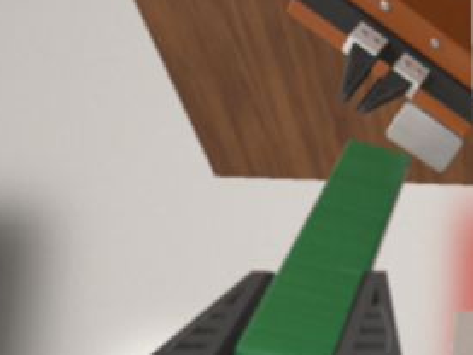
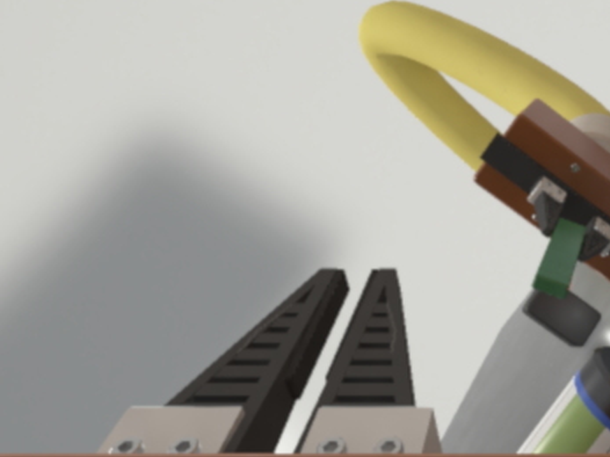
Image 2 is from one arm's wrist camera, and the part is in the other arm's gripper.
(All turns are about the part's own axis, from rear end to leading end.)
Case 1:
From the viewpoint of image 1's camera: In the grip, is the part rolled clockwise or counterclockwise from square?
Clockwise

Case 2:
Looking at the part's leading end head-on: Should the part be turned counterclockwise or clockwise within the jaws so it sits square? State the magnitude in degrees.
17° clockwise

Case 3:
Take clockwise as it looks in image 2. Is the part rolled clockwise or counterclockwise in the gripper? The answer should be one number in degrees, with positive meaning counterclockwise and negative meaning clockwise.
17

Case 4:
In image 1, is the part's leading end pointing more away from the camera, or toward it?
Away

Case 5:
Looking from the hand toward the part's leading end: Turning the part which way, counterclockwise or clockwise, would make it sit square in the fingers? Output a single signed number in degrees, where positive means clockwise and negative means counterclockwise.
-17
